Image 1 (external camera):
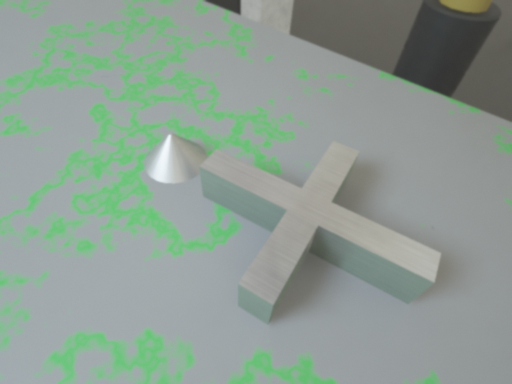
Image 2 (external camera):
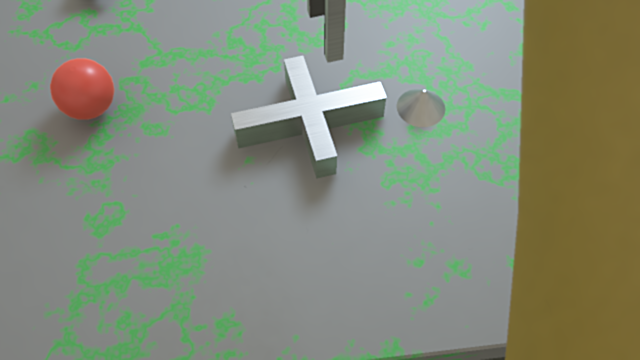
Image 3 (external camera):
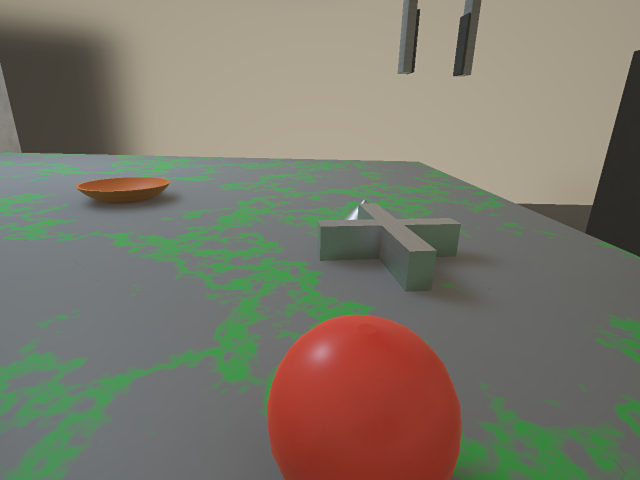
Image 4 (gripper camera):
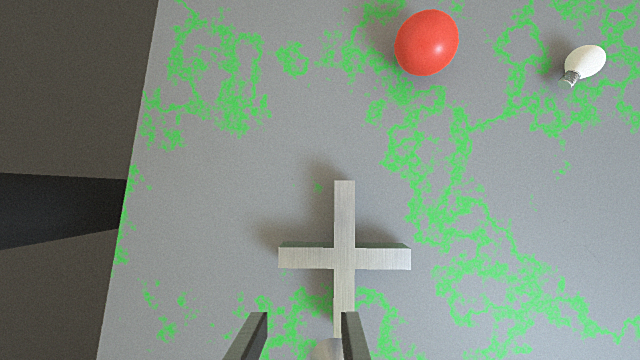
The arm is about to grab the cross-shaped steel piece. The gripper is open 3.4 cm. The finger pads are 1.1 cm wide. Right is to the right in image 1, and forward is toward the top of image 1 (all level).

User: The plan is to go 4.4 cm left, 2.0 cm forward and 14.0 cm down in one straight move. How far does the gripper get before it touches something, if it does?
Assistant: About 11.2 cm
